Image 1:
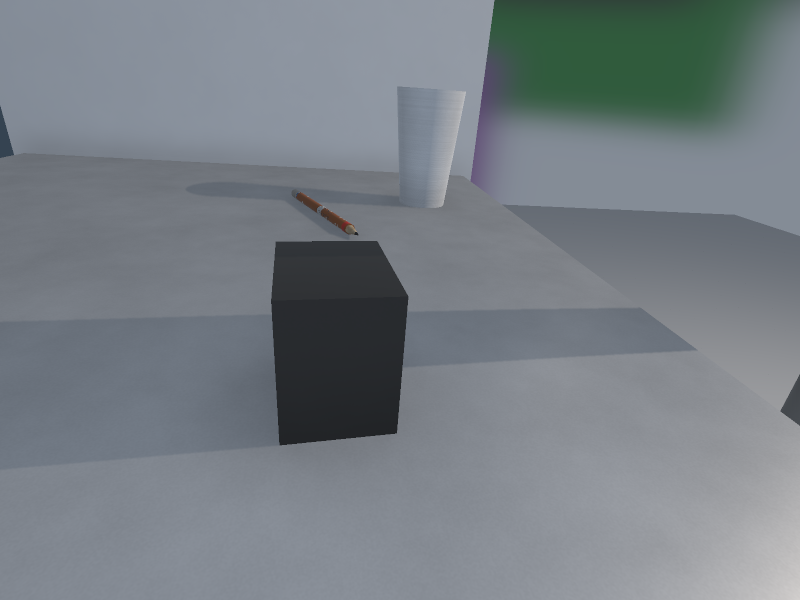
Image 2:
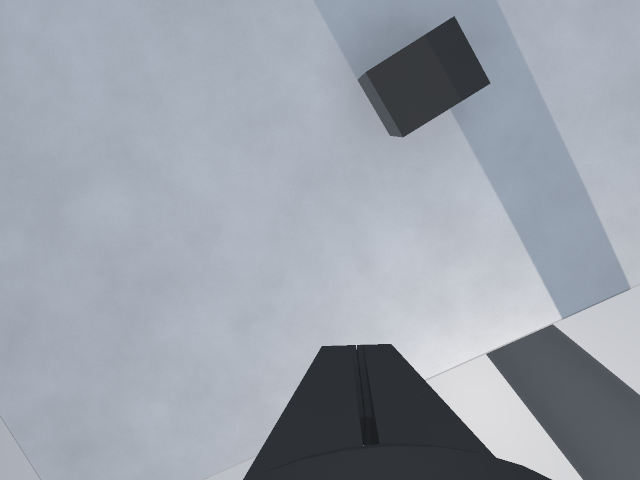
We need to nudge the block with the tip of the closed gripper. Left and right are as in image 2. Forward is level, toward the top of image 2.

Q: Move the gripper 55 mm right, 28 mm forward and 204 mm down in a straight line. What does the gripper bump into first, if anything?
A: Nothing
